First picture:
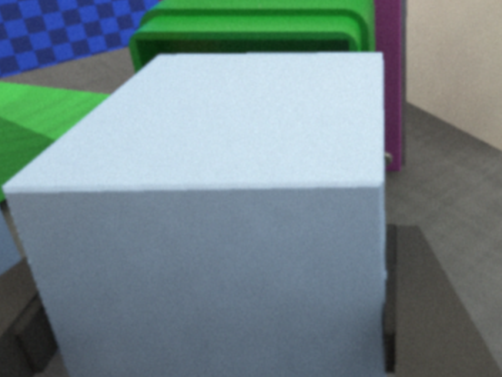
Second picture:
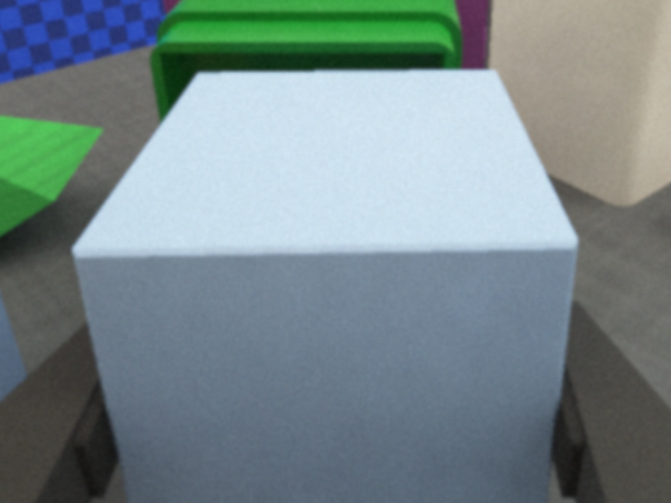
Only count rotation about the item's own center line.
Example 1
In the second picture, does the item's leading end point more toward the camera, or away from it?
Away
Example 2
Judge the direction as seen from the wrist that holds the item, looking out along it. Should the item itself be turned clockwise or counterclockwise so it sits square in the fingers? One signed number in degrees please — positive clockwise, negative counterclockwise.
0.1
